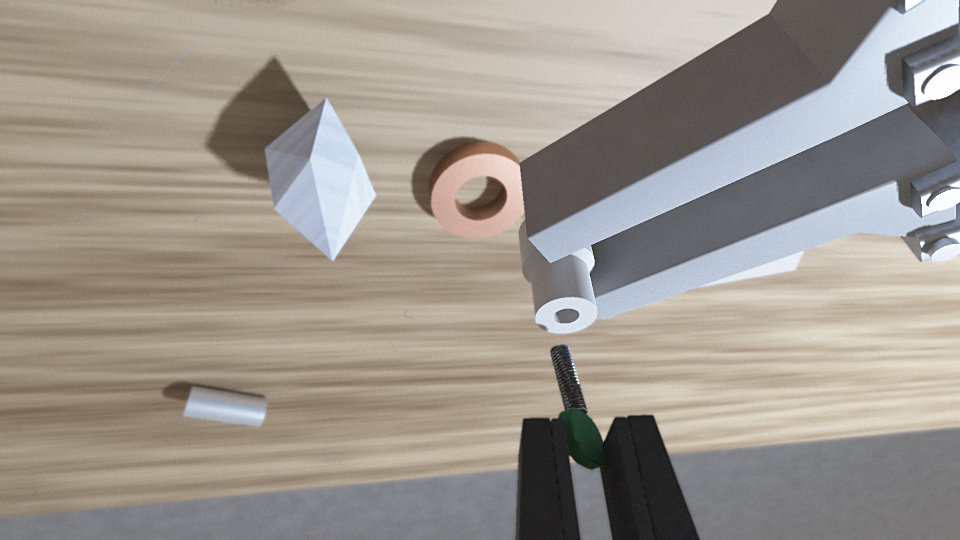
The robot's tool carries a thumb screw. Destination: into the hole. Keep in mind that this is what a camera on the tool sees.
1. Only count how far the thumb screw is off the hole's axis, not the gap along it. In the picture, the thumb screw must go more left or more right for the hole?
More right
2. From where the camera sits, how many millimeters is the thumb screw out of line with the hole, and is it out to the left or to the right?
2.2 mm, to the left
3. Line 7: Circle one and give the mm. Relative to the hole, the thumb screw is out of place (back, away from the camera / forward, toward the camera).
Back, away from the camera, 5.0 mm
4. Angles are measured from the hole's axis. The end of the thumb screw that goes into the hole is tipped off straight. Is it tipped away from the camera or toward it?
toward
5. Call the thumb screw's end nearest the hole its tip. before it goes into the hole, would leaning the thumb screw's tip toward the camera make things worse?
yes
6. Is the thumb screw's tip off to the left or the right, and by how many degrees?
The left, 6°
